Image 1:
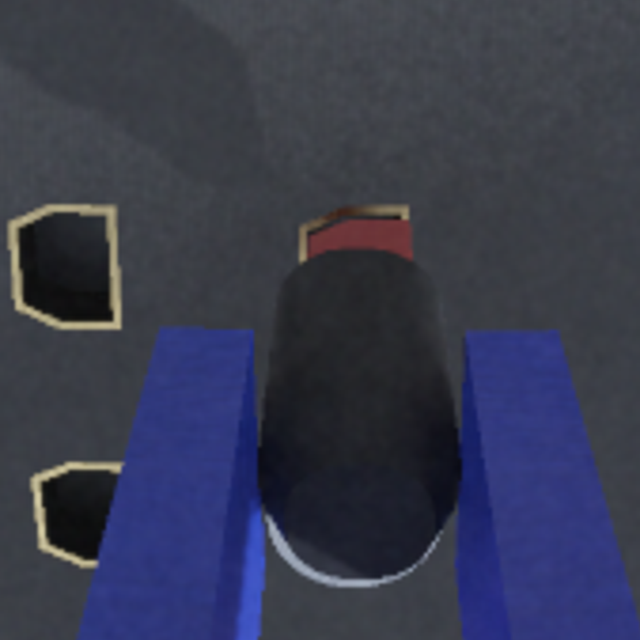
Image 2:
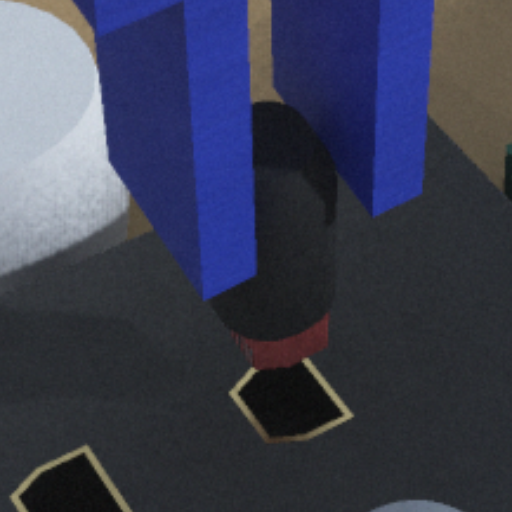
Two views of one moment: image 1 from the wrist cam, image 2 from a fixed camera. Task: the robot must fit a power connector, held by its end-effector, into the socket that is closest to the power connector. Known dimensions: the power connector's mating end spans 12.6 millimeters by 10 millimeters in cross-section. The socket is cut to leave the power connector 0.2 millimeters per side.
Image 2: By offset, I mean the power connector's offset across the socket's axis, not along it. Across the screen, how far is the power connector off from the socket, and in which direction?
1.7 mm to the left

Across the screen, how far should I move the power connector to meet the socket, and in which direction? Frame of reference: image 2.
1.7 mm to the right

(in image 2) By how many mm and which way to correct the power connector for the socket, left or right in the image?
1.7 mm right

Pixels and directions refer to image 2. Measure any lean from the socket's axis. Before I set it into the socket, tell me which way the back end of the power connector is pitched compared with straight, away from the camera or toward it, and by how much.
Toward the camera by 9°

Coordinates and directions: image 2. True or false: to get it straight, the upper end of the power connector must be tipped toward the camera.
False

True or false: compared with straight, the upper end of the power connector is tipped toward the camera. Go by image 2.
True

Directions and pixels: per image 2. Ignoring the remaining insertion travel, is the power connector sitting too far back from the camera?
Yes.
